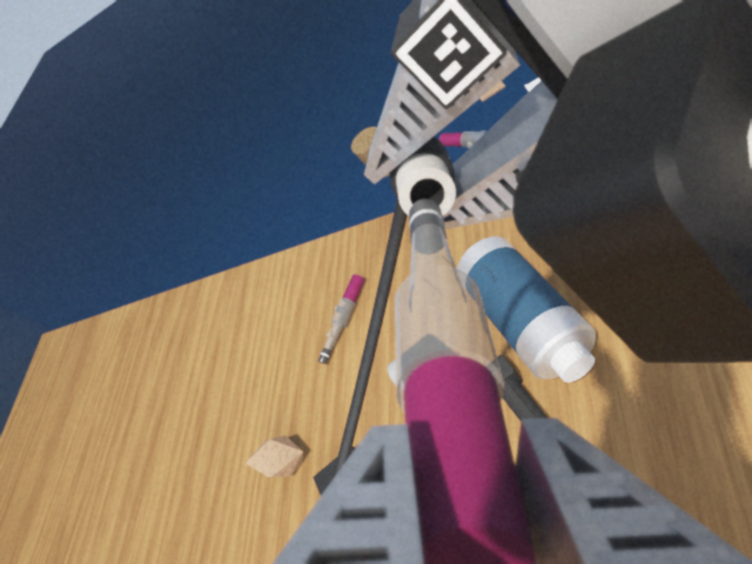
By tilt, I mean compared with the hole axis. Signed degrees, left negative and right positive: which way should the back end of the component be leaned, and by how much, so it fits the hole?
+2°
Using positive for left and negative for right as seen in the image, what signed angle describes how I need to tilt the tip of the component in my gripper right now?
2°
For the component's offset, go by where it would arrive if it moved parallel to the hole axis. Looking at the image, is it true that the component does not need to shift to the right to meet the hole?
No
